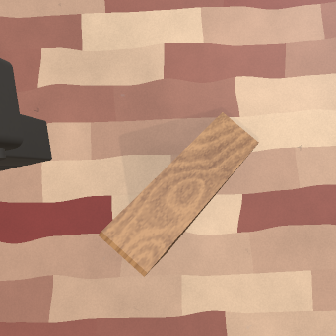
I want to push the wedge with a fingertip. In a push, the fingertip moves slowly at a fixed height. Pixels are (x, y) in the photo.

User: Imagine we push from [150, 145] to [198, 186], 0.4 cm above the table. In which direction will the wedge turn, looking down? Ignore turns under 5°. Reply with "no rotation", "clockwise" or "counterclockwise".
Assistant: clockwise
